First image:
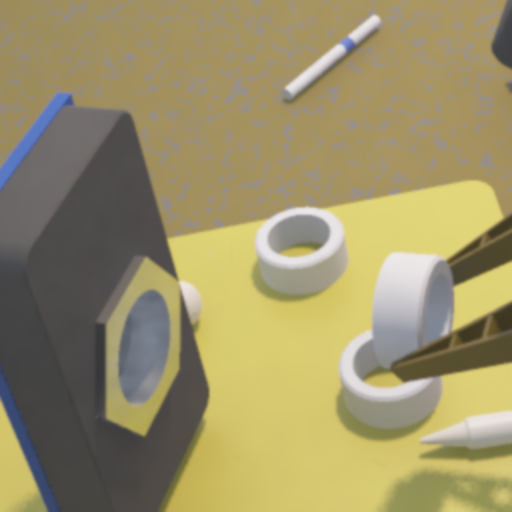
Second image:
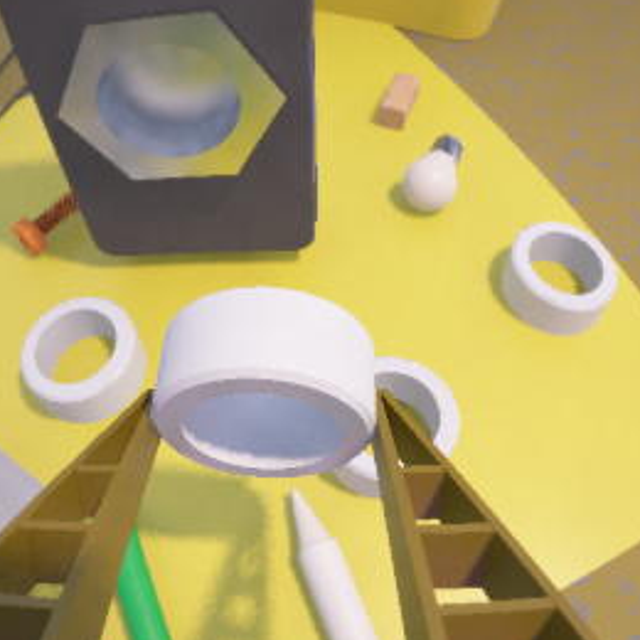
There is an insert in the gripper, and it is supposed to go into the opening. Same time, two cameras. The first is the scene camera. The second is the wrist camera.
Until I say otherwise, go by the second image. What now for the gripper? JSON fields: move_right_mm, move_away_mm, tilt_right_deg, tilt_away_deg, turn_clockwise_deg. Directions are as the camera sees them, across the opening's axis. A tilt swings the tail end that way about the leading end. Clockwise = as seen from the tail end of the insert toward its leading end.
{"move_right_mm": -28.8, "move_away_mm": 7.2, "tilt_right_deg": 2, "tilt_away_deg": 3, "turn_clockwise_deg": 0}
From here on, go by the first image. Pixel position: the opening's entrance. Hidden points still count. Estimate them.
(145, 347)
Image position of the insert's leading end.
(391, 310)
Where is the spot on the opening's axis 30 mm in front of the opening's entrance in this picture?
(229, 358)
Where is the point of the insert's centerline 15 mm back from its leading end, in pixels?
(435, 314)
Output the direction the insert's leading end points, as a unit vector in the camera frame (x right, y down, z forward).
[-0.93, -0.04, 0.36]
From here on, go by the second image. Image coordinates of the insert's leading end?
(268, 355)
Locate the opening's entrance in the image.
(167, 104)
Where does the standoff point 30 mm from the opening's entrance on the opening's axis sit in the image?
(147, 182)
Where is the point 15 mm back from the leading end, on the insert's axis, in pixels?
(262, 430)
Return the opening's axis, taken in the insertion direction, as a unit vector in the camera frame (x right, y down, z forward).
[0.02, -0.90, 0.43]
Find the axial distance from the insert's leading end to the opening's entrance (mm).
76 mm
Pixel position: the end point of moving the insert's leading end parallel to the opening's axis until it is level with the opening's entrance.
(283, 98)
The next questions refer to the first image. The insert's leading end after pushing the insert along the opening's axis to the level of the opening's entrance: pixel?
(179, 284)
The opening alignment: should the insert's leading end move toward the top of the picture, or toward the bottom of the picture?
Down
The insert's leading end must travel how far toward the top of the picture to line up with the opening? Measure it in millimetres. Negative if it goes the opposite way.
-22
